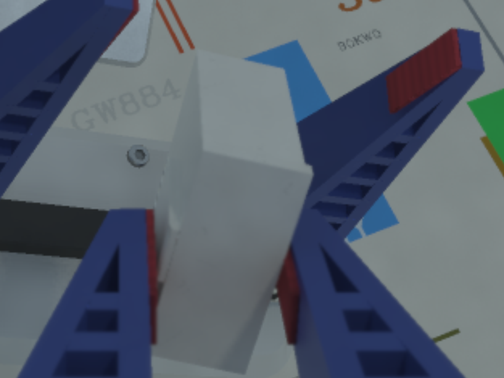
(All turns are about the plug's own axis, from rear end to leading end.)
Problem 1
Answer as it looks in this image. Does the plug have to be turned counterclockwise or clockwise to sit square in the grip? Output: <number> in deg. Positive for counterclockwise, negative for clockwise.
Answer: 13
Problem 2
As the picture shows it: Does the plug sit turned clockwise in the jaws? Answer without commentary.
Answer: yes
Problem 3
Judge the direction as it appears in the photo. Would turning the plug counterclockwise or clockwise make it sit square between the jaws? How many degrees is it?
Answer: 13° counterclockwise
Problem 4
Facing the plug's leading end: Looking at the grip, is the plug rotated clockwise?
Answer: no
